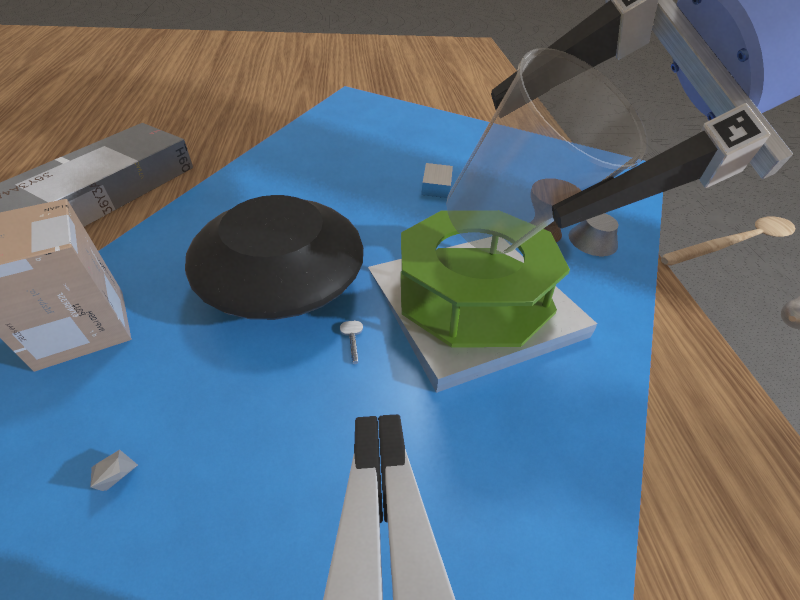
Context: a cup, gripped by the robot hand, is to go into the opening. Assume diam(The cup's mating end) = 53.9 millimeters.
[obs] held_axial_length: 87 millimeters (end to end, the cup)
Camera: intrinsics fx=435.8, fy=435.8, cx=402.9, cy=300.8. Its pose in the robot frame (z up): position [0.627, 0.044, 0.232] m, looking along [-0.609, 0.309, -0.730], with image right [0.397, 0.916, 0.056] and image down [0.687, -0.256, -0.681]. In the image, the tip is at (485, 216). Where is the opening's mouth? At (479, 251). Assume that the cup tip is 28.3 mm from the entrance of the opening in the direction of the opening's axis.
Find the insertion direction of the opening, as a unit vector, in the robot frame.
[0.12, 0.00, -0.99]
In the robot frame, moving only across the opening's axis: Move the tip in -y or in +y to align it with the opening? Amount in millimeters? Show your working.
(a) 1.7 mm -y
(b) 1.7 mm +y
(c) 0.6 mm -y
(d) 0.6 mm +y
Move right ≈ -0.2 mm, along [0.58, 0.81, 0.07]
Move away from the camera ≈ 3.1 mm, along [-0.80, 0.59, -0.09]
y: -0.2 × 0.81 + 3.1 × 0.59 = 1.7 mm
Answer: b
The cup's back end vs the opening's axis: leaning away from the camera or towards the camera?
towards
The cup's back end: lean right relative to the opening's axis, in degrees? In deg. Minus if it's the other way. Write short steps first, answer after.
Tip at (485, 216)
50 mm back along its center line: (535, 160)
If it were straight, that would be at (497, 135)
The difference has a component of 41.1 px right
At about 1.91 px/mm, that's 41.1 / 1.91 = 21.5 mm
Its back end leans asin(21.5 / 50) = 25° that way, so its tip points left
Answer: 25
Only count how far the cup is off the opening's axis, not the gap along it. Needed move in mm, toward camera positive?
-3.1 mm
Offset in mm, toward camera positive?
3.1 mm
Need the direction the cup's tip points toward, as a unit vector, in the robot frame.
[-0.36, -0.20, -0.91]
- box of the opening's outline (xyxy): [435, 228, 525, 279]
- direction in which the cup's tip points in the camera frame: [-0.37, 0.43, 0.82]
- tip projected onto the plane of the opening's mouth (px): (479, 254)
